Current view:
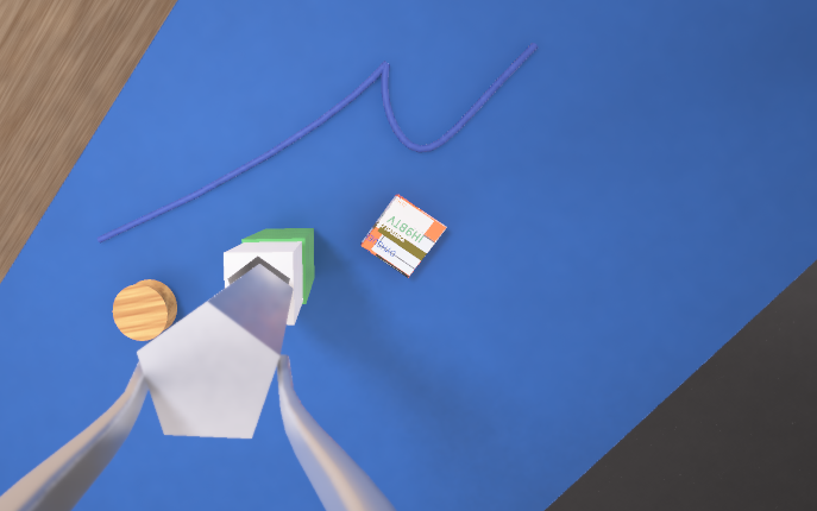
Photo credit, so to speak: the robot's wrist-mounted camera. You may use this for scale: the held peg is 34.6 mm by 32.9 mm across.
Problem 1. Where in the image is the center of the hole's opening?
(258, 288)
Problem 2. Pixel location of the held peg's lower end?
(259, 298)
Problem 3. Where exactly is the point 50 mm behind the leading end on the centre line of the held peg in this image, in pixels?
(248, 315)
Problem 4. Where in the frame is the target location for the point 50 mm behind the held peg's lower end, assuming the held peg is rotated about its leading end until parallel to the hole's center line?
(240, 323)
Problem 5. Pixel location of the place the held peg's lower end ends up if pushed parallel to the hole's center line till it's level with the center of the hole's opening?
(264, 292)
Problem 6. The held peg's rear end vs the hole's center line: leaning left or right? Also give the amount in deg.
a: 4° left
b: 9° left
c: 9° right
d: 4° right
d
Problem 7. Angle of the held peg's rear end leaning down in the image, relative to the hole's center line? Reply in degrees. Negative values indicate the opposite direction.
-4
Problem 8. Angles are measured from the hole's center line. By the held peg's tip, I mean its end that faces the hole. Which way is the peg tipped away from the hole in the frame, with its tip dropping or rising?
dropping
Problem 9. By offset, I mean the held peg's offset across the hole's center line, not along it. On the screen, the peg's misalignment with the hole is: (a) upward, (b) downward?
(b) downward
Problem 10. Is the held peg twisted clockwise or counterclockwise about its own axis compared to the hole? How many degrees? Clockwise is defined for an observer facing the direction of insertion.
Clockwise, 1°
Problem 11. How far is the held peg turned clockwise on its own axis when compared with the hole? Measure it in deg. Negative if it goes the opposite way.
1
